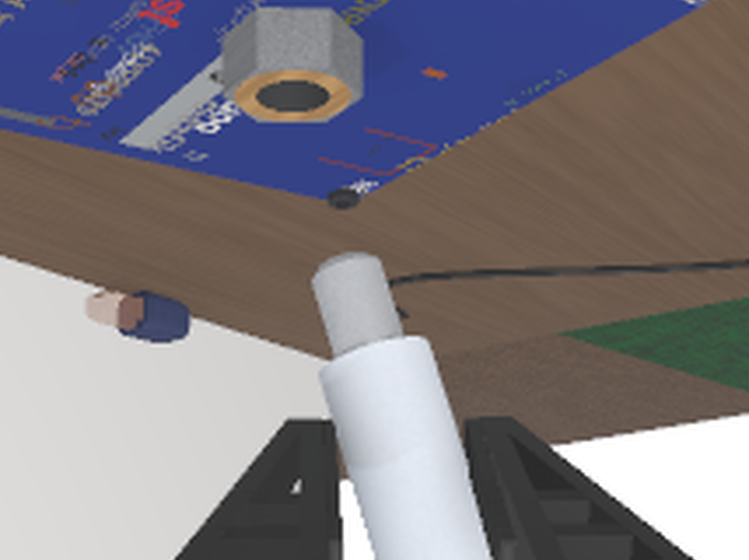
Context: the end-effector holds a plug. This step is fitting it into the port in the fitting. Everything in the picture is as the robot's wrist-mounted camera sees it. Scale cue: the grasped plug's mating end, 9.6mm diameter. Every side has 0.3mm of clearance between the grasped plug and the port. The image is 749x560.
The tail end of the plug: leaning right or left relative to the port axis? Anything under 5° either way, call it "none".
Right
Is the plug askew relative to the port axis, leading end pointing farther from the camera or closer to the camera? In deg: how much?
Farther, 1.2°
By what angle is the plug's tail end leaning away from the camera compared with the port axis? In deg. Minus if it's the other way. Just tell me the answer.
-1.2
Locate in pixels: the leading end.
(342, 262)
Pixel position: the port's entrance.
(292, 96)
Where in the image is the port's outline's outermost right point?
(330, 96)
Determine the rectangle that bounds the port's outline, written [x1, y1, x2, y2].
[256, 79, 329, 112]
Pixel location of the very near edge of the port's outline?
(292, 79)
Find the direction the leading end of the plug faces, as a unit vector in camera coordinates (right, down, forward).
[-0.28, -0.94, 0.20]
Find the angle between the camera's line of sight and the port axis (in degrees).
64.7°
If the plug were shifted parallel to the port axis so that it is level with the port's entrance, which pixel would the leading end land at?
(340, 95)
